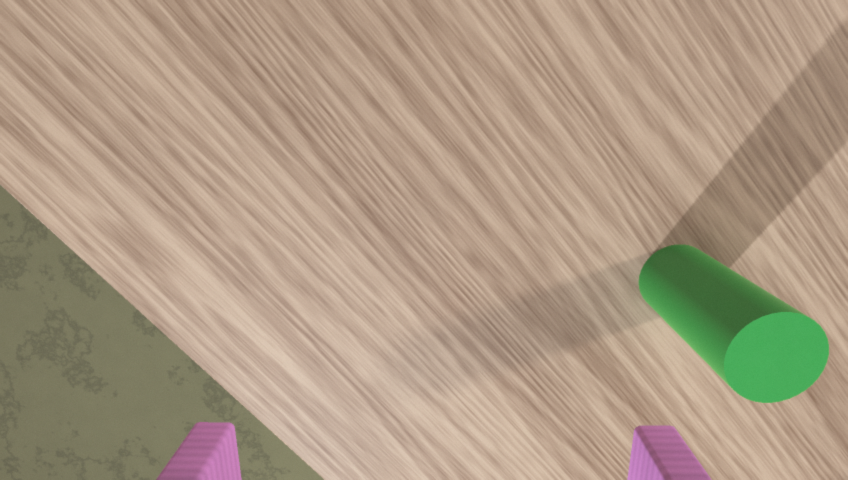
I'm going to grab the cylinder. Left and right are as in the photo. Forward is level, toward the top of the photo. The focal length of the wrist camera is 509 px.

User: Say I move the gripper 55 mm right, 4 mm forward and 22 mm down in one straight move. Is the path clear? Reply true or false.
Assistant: true

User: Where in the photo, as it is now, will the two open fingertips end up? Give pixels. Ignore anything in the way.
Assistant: [479, 390] and [813, 392]

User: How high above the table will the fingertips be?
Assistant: 68 mm

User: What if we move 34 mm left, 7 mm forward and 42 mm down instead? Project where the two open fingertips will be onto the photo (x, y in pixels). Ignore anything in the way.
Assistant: [175, 344] and [463, 346]

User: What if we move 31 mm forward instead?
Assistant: [224, 338] and [645, 340]

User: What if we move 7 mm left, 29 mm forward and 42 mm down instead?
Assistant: [259, 274] and [561, 275]

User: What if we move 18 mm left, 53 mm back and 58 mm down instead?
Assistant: [264, 470] and [503, 472]

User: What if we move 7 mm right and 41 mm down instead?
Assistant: [312, 367] and [601, 368]
